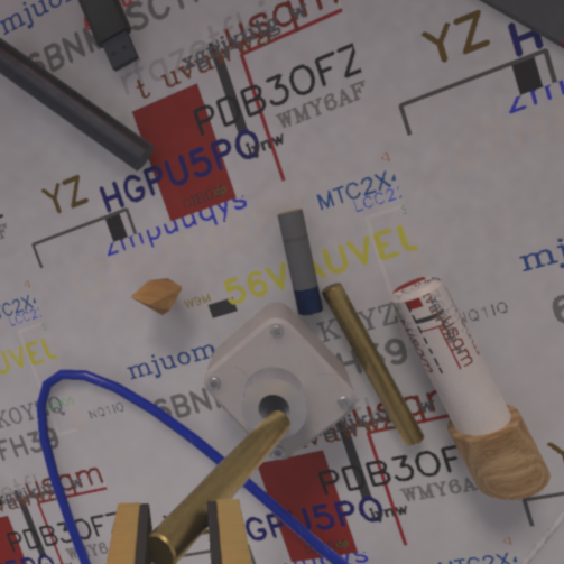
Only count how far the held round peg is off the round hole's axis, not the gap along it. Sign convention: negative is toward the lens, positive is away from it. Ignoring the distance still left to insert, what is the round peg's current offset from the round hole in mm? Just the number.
2.2
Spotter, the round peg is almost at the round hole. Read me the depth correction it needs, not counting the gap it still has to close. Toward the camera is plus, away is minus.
+2.2 mm
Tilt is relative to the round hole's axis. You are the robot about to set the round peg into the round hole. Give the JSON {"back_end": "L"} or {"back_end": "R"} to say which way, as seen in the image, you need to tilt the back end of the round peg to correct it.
{"back_end": "R"}
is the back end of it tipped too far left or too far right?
left
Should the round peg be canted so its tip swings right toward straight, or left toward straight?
Left
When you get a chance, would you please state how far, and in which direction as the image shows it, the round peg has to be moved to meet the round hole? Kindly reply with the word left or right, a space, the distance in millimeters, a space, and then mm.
left 1.9 mm
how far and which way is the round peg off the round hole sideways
1.9 mm right
